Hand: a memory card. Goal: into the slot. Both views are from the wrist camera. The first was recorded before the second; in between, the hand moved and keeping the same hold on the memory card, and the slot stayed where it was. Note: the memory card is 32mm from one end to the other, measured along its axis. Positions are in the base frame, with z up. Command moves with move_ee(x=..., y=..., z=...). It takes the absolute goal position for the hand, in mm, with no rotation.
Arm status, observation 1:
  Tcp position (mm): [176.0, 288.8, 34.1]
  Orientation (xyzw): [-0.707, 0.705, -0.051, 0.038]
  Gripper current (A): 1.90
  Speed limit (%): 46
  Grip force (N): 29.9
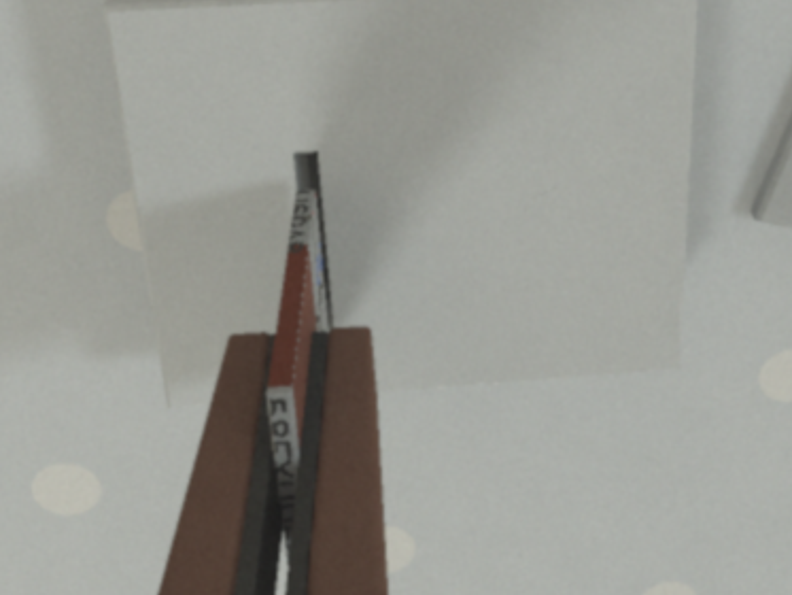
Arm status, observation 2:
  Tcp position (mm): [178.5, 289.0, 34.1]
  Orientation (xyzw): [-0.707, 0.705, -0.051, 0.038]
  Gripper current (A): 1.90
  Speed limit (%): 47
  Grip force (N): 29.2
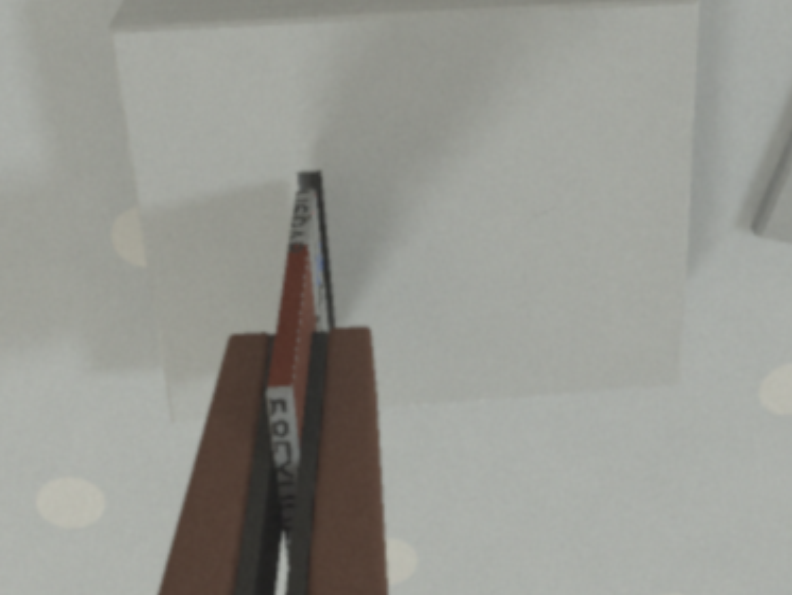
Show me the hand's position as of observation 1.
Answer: [176.0, 288.8, 34.1]
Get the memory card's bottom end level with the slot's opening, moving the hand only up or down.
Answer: move_ee(x=178.5, y=289.0, z=30.9)
